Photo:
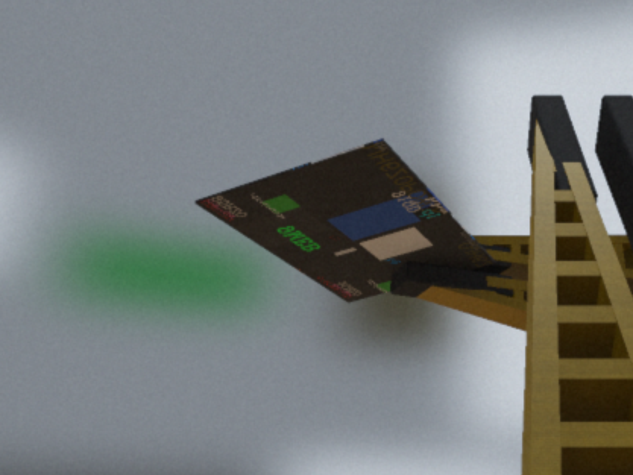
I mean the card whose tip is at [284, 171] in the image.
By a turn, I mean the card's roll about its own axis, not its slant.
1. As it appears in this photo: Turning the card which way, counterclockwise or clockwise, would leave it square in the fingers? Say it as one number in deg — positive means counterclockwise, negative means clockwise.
-7

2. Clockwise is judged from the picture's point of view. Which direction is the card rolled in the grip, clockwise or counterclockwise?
Counterclockwise

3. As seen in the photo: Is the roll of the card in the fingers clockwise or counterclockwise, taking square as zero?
Counterclockwise

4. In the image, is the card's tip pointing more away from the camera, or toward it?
Toward

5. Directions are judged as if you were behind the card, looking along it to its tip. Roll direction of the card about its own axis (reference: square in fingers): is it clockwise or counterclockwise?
Clockwise
